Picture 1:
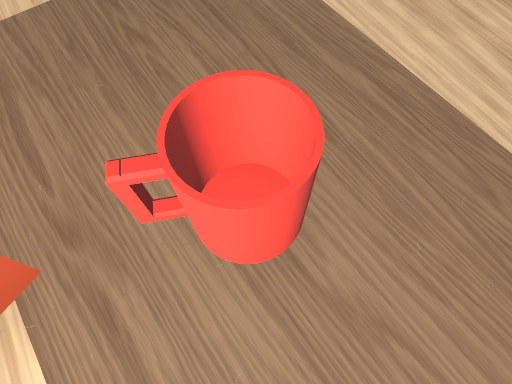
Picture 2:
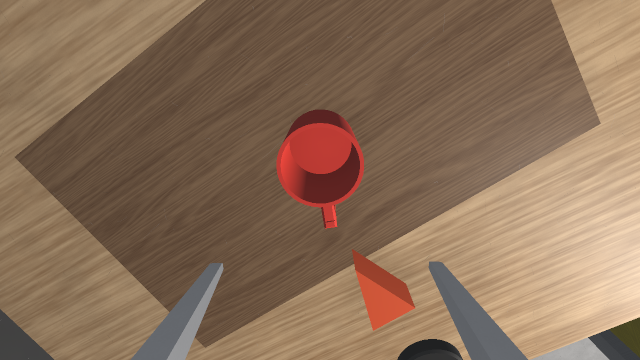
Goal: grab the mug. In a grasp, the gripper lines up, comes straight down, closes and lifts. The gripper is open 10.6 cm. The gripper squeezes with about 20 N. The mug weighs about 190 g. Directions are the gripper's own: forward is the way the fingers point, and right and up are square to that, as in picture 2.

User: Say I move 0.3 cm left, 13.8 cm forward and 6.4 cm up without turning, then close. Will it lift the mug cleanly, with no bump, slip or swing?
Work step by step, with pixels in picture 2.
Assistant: Open fingertips: [256, 107] and [382, 106]
Their height above the table: 6.5 cm
Way in: clear.
Between the pads: nothing. They close 0.8 cm to the side of it.
Answer: No.
